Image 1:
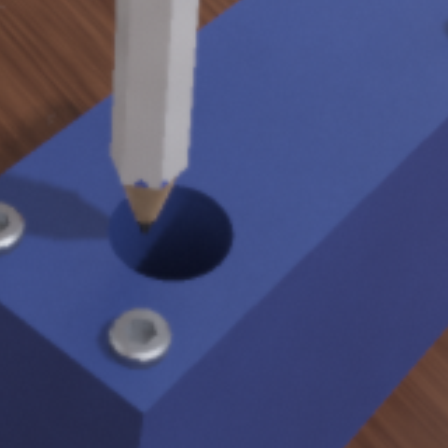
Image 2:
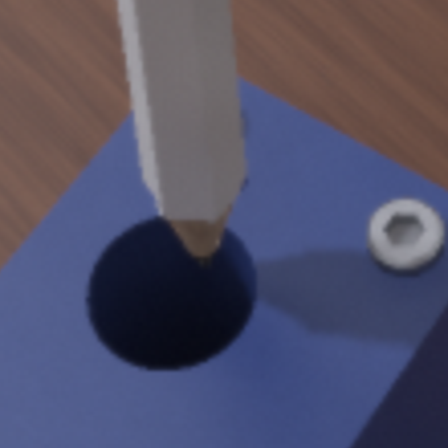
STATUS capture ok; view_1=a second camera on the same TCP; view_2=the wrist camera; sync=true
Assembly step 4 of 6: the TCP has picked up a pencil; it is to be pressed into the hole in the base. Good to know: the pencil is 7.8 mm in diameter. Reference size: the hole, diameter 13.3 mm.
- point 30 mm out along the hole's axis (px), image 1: [201, 5]
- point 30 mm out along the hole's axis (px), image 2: [113, 62]
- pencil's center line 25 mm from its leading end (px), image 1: [154, 53]
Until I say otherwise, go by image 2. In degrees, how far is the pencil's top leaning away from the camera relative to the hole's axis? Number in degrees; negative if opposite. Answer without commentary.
3.1
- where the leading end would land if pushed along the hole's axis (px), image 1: [144, 239]
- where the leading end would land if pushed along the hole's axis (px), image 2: [207, 271]
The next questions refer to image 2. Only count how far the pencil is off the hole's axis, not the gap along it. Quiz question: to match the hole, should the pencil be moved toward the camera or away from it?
Toward it
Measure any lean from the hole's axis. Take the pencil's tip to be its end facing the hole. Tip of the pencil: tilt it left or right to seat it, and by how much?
Right by 3.7°
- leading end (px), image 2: [205, 263]
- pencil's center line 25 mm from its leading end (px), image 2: [179, 54]
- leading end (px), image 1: [145, 231]
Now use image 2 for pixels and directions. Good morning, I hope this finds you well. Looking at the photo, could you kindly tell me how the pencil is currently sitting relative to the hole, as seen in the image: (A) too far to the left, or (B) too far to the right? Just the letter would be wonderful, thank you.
B
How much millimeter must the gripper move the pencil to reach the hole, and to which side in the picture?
3.0 mm to the left
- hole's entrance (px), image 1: [171, 231]
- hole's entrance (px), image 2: [171, 290]
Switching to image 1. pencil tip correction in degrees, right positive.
-2.8
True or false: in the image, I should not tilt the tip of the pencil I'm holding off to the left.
False
